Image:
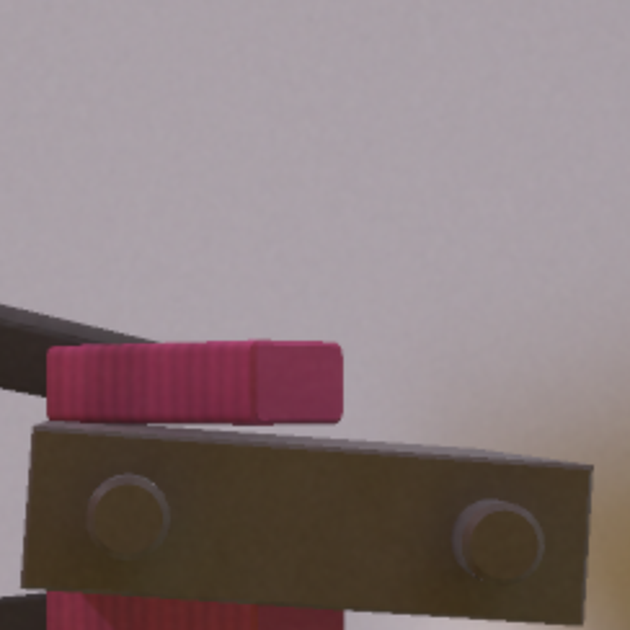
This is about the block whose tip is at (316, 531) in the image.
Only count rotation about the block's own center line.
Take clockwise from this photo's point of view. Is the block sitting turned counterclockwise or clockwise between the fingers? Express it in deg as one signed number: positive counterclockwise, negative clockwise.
-4

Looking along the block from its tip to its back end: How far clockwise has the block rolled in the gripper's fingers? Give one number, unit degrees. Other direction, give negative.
4
